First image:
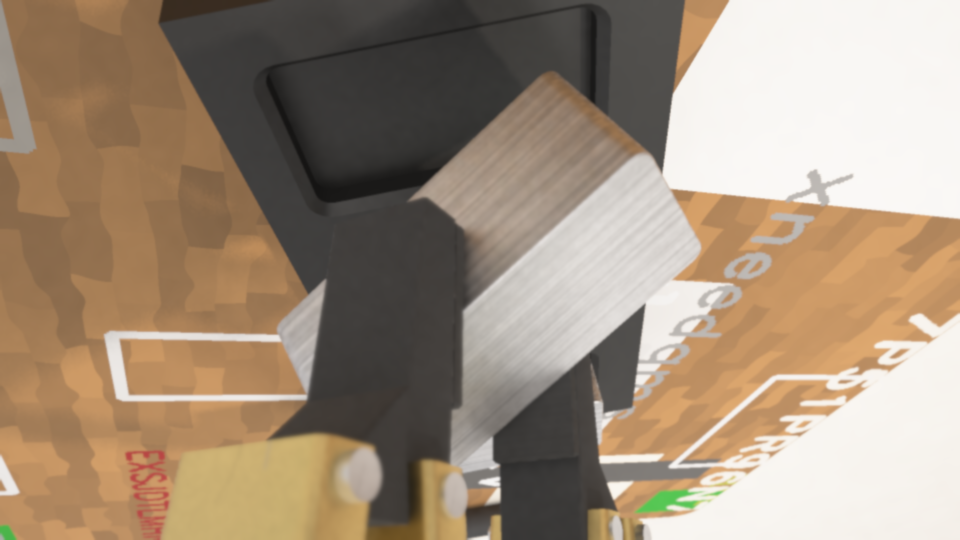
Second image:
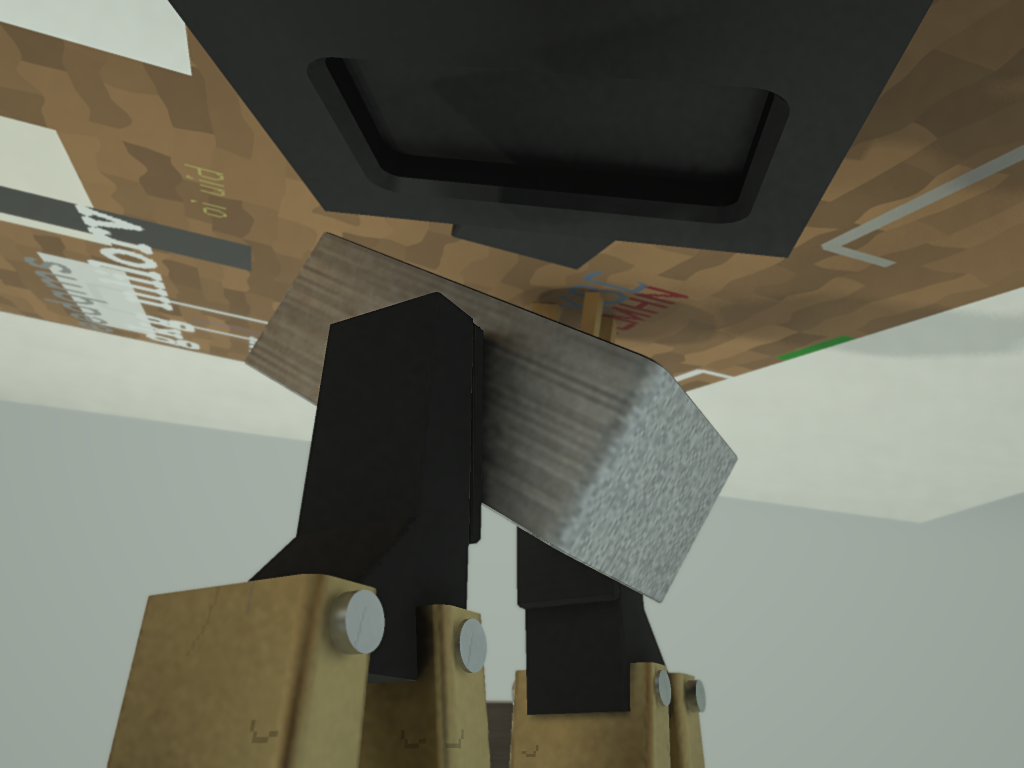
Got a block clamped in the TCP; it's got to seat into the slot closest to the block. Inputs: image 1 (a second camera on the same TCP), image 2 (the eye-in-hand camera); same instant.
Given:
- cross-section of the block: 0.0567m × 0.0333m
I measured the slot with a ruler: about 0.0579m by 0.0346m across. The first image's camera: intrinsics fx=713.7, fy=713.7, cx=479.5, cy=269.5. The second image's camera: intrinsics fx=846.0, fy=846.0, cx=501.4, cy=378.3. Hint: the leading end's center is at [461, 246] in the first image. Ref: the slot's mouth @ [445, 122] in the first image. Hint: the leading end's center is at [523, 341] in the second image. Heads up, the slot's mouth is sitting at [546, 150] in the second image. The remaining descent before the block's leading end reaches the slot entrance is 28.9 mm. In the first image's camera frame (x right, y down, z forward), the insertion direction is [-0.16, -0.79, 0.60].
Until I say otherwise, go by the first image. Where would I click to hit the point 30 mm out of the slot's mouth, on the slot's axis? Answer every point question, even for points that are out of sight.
[469, 246]
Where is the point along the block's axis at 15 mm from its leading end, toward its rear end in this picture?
[509, 308]
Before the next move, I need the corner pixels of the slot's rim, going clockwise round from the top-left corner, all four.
[259, 78], [600, 10], [597, 158], [320, 212]
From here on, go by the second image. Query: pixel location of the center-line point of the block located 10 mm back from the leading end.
[487, 405]
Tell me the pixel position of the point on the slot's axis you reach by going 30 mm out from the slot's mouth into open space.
[514, 350]
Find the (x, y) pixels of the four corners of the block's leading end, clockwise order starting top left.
[317, 227], [662, 361], [743, 462], [443, 329]
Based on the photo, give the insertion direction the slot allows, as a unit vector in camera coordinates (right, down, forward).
[0.16, -0.96, 0.22]
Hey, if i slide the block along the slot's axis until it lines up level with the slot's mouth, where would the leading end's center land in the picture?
[554, 147]
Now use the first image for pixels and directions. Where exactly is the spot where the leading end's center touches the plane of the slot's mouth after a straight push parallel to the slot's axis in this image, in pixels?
[440, 128]
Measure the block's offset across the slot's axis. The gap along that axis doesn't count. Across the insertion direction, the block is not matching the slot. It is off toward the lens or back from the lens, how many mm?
Back from the lens, 1 mm.
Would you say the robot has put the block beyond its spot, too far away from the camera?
Yes
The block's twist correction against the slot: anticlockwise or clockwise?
The twist correction is clockwise.
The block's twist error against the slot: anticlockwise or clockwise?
The twist error is anticlockwise.
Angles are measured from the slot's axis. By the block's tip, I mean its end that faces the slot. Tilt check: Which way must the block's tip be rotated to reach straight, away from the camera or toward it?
The tip must be rotated 2° toward the camera.
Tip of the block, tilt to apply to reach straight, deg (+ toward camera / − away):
2°
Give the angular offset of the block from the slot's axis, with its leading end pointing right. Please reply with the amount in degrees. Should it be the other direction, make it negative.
-21
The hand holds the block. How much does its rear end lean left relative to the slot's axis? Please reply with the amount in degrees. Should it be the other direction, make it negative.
-21
